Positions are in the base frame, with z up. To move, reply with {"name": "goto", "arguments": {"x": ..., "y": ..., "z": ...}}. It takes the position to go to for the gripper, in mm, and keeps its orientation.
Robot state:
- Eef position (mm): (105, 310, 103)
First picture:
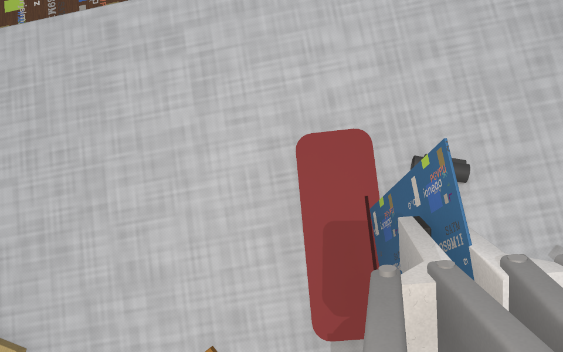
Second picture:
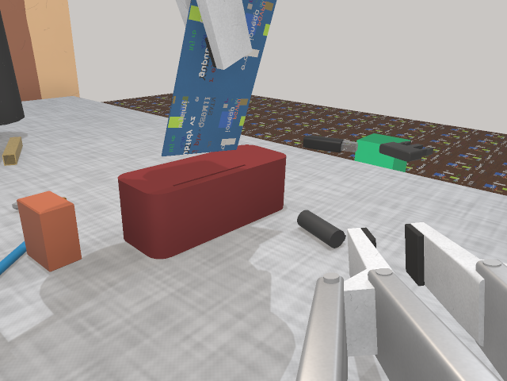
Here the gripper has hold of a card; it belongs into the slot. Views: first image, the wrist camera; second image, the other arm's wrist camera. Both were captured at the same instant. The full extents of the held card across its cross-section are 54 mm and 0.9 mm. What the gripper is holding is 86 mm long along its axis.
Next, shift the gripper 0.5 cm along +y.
{"name": "goto", "arguments": {"x": 105, "y": 315, "z": 103}}
